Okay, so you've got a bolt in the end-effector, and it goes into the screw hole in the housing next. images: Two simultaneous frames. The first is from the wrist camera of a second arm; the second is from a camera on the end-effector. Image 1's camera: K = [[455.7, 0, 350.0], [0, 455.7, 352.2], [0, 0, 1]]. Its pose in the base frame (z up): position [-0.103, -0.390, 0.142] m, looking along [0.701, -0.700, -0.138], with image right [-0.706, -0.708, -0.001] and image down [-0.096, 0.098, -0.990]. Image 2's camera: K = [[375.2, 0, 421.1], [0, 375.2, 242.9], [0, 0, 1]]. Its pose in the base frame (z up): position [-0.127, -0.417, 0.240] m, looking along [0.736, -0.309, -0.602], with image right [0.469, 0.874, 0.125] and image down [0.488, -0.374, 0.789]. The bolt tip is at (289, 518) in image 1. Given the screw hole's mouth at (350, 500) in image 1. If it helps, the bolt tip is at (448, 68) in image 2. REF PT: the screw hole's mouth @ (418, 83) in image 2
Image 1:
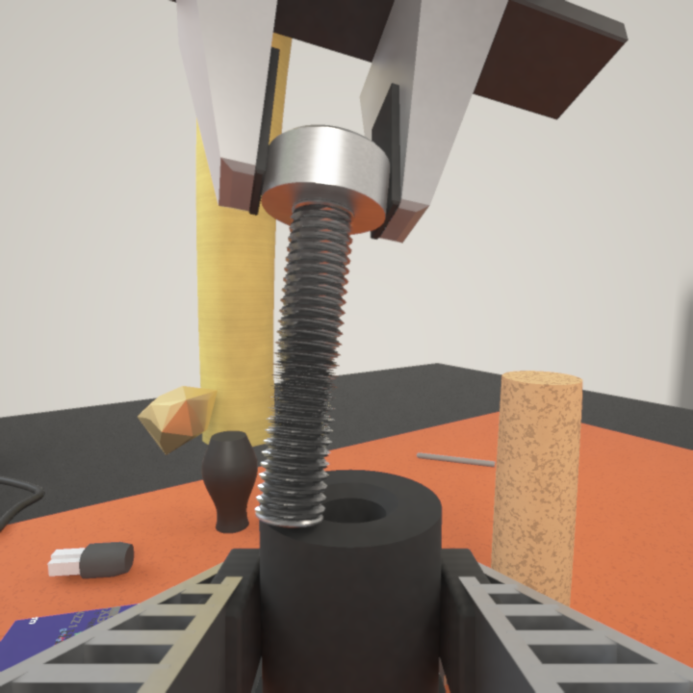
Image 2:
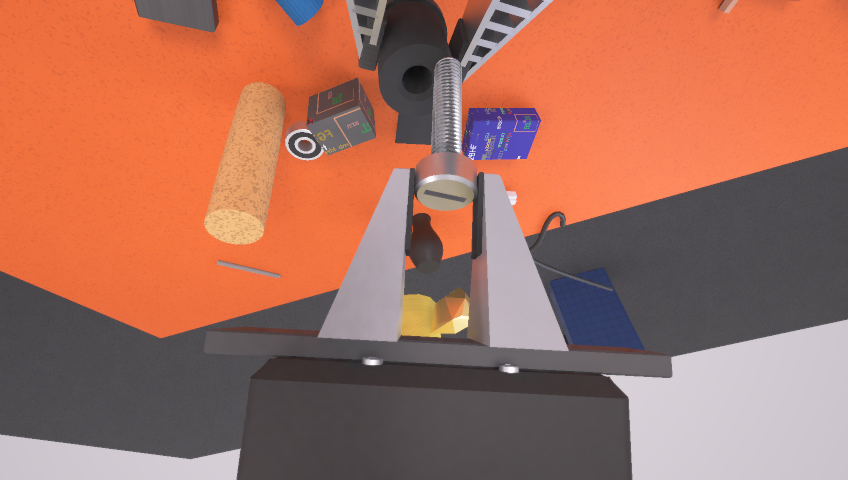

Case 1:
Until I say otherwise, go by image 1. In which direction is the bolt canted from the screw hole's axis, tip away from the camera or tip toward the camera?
Toward
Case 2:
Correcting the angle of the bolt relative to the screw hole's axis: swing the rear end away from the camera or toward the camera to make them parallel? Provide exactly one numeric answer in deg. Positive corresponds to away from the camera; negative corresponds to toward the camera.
-11
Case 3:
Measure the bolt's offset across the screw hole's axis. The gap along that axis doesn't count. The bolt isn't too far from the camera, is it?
No, it isn't.
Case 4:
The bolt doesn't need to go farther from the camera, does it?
Yes, it does.
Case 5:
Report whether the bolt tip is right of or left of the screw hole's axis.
Left
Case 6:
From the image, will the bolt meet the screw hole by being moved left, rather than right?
No
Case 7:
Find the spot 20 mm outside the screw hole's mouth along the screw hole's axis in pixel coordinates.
(350, 378)
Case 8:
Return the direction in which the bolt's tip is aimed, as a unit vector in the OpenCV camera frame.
[-0.10, 0.99, -0.11]
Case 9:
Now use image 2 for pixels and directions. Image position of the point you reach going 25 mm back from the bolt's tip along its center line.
(447, 121)
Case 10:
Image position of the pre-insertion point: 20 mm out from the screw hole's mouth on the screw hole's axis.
(424, 116)
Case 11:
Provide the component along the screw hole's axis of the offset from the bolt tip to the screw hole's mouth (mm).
1.2 mm
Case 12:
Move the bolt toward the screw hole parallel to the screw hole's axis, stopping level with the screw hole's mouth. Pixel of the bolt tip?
(447, 66)
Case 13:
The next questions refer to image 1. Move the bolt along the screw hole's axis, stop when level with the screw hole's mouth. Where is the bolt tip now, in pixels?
(289, 526)
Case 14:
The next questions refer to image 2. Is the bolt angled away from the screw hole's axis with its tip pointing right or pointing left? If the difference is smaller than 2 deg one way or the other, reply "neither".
Right
